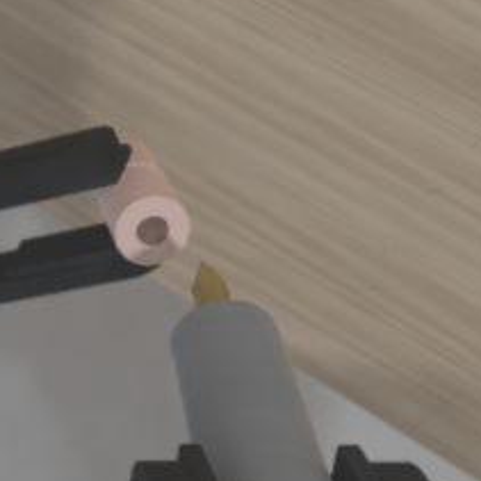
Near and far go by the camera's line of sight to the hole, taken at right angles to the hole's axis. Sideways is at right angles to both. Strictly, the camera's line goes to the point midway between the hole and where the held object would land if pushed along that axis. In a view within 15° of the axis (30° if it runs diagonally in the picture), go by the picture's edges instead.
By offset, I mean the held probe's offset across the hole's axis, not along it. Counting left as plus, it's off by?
-4.1 mm

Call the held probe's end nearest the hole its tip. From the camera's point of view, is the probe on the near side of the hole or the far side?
The near side.

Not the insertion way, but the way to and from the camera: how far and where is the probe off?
6.4 mm too close to the camera

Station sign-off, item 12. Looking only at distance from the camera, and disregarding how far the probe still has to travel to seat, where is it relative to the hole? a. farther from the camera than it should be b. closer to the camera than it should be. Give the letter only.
b

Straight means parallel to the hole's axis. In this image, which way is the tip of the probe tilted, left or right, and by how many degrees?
Right, 7 degrees

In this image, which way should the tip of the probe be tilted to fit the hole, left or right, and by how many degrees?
Left, 7 degrees

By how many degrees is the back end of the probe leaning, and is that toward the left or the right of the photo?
7°, toward the left.
